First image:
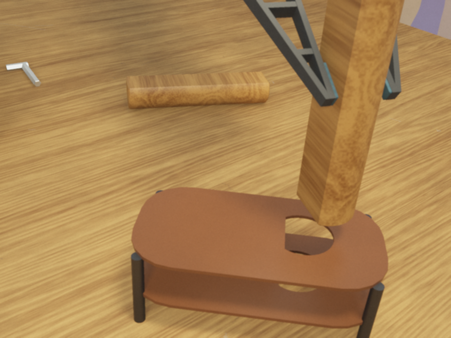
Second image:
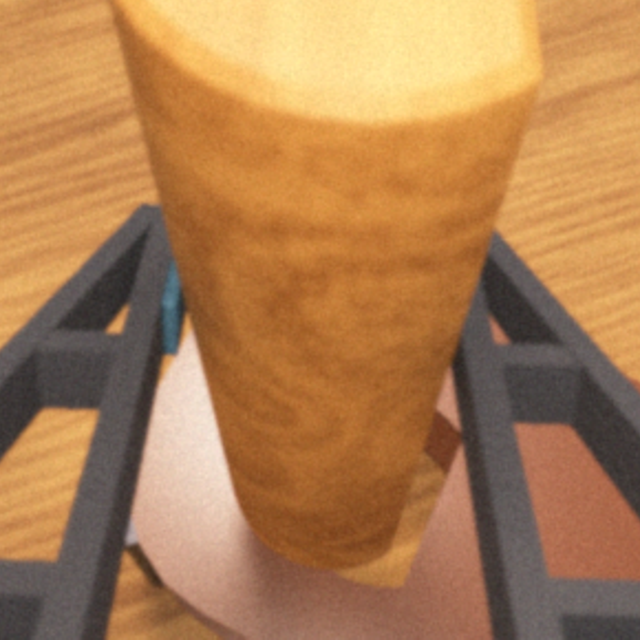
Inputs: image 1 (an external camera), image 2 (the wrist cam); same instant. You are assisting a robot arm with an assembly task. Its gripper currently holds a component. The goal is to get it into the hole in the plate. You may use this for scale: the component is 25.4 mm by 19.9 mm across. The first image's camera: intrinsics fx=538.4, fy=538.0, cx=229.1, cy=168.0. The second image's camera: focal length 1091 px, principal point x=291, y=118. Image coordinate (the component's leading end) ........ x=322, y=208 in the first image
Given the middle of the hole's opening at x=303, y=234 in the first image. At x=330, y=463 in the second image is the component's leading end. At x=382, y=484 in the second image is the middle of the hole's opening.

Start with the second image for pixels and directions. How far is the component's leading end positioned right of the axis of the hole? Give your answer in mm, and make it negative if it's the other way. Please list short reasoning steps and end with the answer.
Leading end at x=330, y=463, hole at x=382, y=484
Gap along the axis ≈ 12.0 mm
Pushed straight in, it lands at x=329, y=486
Its miss has a component of 53.7 px left
Scale that way ≈ 7.41 px/mm
Offset = 53.7 / 7.41 = 7.2 mm
=> -7.2
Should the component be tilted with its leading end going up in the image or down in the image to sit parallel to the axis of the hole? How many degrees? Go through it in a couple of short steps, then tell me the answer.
Leading end at x=330, y=463
50 mm back along its center line: x=339, y=313
If it were straight, that would be at x=339, y=313
The difference has a component of 0.0 px up in the image
At about 10.87 px/mm, that's 0.0 / 10.87 = 0.0 mm
Its top leans asin(0.0 / 50) = 0° that way
=> 0°
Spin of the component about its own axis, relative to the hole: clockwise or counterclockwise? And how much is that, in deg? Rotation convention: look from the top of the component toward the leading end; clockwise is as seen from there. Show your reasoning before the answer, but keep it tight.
Across its leading end, its midline runs from x=258, y=461 to x=403, y=465
Matched to the hole, that would run from x=266, y=432 to x=397, y=496
So it's rolled about 24° counterclockwise
=> 24° counterclockwise
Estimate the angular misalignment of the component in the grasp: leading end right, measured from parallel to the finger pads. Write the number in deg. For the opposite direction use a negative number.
1
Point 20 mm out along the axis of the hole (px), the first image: x=309, y=195
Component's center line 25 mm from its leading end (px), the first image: x=332, y=156
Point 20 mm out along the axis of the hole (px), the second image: x=392, y=443
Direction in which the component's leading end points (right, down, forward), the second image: [0.01, 0.53, 0.85]
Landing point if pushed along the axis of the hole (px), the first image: x=318, y=230
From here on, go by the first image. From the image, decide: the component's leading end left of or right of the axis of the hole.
Right
